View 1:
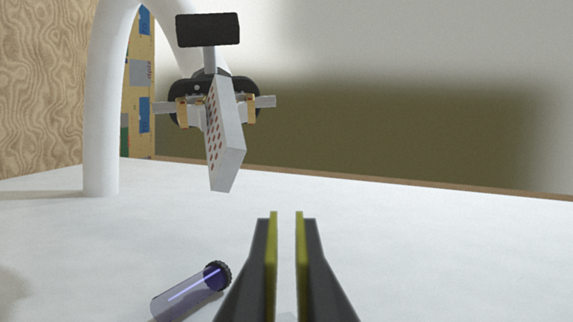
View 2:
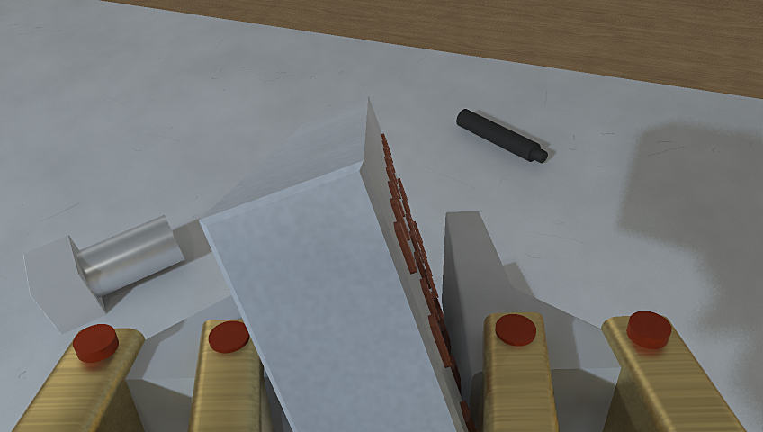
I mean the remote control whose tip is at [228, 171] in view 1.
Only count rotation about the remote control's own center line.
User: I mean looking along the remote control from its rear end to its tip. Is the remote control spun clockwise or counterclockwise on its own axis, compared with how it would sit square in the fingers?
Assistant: Counterclockwise
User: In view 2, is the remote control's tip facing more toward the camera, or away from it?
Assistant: Away
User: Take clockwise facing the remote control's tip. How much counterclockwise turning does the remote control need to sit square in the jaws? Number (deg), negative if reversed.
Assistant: 18
